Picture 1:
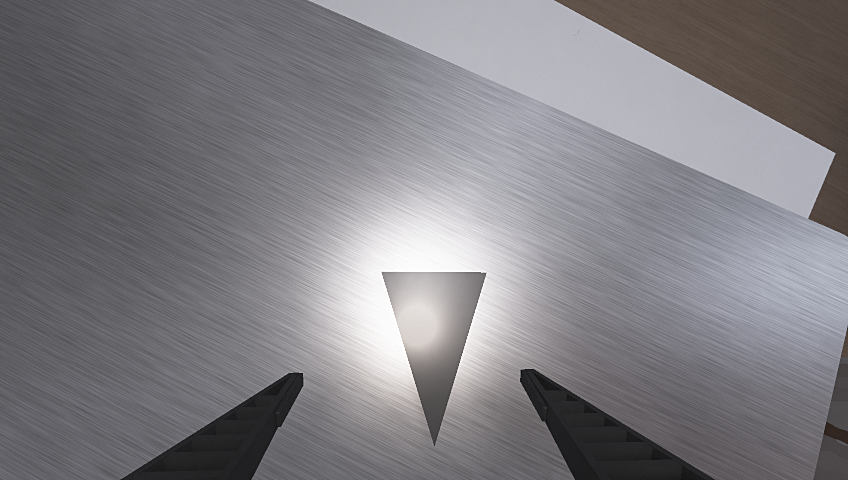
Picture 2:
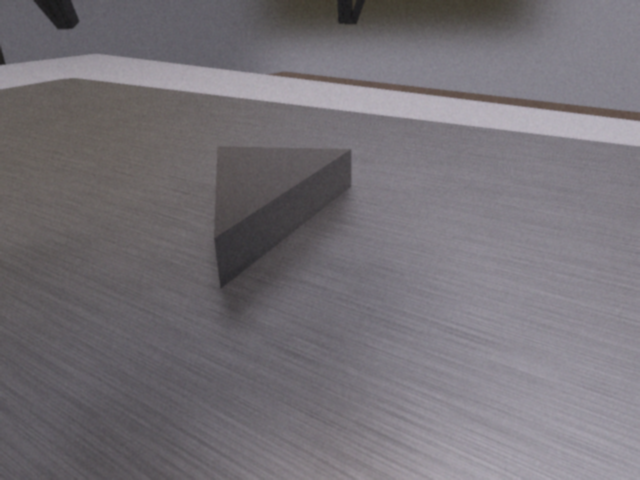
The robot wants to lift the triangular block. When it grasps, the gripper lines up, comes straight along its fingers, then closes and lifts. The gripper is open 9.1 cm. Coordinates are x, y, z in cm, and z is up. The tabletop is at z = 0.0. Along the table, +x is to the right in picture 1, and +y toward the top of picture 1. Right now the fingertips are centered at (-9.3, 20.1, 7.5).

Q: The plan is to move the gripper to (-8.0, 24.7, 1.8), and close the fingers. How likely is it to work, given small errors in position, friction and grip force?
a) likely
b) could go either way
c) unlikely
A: b

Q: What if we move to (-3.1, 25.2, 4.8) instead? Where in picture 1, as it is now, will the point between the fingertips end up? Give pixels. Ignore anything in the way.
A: (532, 266)

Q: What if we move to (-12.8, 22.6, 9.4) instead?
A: (322, 317)
